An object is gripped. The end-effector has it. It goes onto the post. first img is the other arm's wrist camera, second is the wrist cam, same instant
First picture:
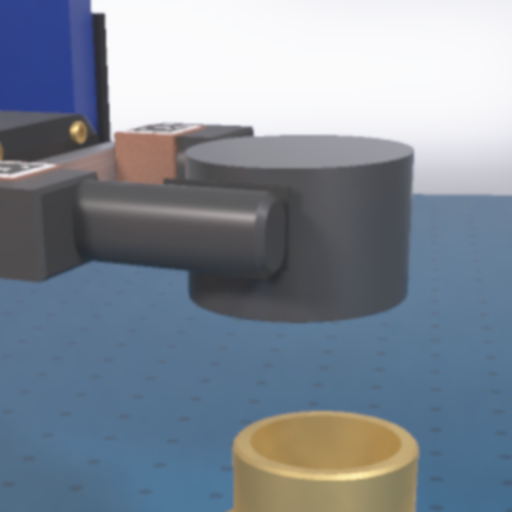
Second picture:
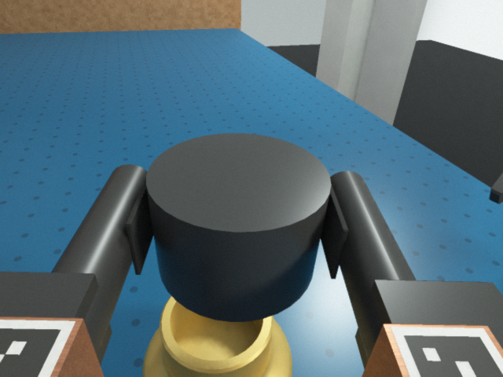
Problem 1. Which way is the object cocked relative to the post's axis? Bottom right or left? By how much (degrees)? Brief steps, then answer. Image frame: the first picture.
Bottom at (297, 293)
20 mm back along its center line: (298, 198)
If it were straight, that would be at (298, 198)
The difference has a component of 0.4 px left
At about 4.84 px/mm, that's 0.4 / 4.84 = 0.1 mm
Its top leans asin(0.1 / 20) = 0° that way
Answer: 0 degrees
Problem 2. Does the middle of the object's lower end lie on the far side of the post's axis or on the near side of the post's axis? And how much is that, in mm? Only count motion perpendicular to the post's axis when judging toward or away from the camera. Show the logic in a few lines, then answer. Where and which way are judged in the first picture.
The first picture: bottom at (297, 293), post at (325, 441)
The second picture: bottom at (237, 255), post at (217, 315)
Let g be the gap along the axis, d the offset away from the first picture's camera, and s the offset to the right in the first picture
s ≈ -6.8 mm
In the first picture it looks 31.5 mm out along the axis: 0.93 g + 0.36 d = 31.5
In the second picture it looks 6.6 mm across the axis (right is positive): -0.96 d - 0.29 s = 6.6
Solving: g = 35.7 mm, d = -4.8 mm
Answer: 4.8 mm to the near side
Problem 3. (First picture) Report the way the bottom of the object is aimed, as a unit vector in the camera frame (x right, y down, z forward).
[0.02, 0.92, 0.39]
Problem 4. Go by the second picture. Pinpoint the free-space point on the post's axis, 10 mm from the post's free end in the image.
(216, 297)
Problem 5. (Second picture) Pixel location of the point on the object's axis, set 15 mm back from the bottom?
(238, 216)
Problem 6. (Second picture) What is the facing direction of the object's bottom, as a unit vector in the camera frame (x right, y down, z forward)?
[-0.04, 0.83, 0.55]
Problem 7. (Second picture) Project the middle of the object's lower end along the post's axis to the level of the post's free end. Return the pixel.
(235, 326)
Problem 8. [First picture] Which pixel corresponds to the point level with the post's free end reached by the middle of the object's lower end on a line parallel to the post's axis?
(295, 448)
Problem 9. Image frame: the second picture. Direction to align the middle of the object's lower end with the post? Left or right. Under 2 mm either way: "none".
Left
